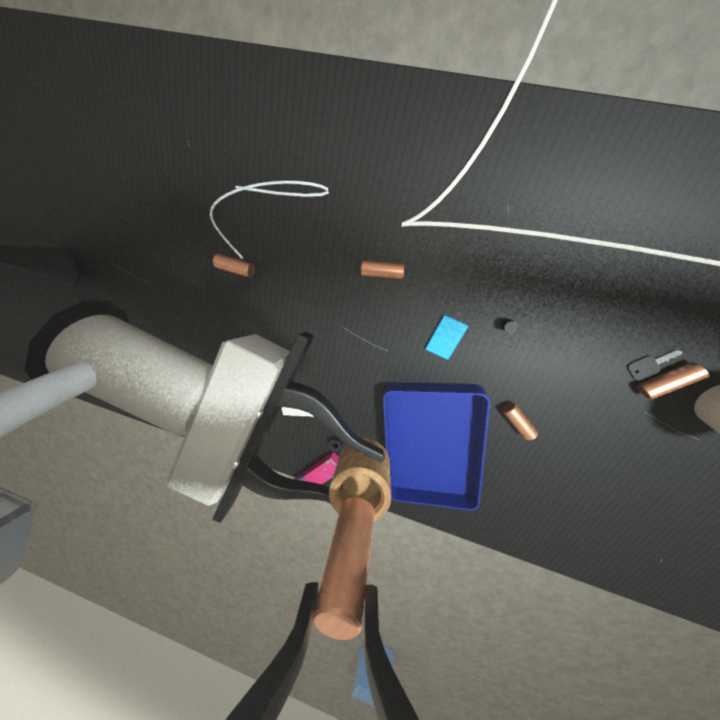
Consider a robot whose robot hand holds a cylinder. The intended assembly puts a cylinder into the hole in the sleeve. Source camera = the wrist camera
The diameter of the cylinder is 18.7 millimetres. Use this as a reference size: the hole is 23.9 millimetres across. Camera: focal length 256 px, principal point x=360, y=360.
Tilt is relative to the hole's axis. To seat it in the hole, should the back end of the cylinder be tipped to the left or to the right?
right
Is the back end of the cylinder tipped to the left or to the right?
left
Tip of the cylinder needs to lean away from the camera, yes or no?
Yes
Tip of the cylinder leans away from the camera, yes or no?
No
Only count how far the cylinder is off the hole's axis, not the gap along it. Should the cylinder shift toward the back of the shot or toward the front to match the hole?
Toward the front
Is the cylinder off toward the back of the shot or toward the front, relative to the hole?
Toward the back
